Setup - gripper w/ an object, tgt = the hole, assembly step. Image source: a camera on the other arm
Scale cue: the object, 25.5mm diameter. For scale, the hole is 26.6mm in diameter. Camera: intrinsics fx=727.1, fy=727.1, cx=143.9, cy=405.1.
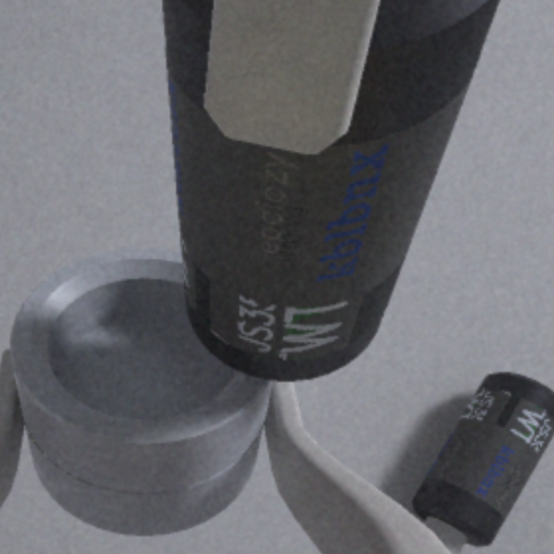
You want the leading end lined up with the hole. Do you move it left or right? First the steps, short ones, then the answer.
Leading end at (282, 303), hole at (144, 332)
Gap along the axis ≈ 3.9 mm
Pushed straight in, it lands at (278, 324)
Its miss has a component of 132.1 px right
Scale that way ≈ 7.39 px/mm
Offset = 132.1 / 7.39 = 17.9 mm
Answer: Left

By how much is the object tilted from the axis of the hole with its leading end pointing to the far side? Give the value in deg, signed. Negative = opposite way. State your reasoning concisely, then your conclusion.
Leading end at (282, 303)
20 mm back along its center line: (296, 199)
If it were straight, that would be at (309, 170)
The difference has a component of 25.2 px to the near side
At about 5.37 px/mm, that's 25.2 / 5.37 = 4.7 mm
Its tail end leans asin(4.7 / 20) = 14° that way, so its leading end points to the far side
Answer: +14

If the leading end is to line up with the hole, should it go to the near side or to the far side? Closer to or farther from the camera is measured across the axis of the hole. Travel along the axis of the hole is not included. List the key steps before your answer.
Leading end at (282, 303), hole at (144, 332)
Gap along the axis ≈ 3.9 mm
Pushed straight in, it lands at (278, 324)
Its miss has a component of 20.9 px to the far side
Scale that way ≈ 5.25 px/mm
Offset = 20.9 / 5.25 = 4.0 mm
Answer: Near side

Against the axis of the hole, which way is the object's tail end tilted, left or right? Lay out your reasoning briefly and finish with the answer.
Leading end at (282, 303)
20 mm back along its center line: (296, 199)
If it were straight, that would be at (309, 170)
The difference has a component of 12.0 px left
At about 9.26 px/mm, that's 12.0 / 9.26 = 1.3 mm
Its tail end leans asin(1.3 / 20) = 4° that way, so its leading end points right
Answer: Left

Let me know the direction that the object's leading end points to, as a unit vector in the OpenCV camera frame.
[0.09, 0.43, 0.90]

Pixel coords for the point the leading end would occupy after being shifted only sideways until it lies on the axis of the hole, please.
(144, 312)
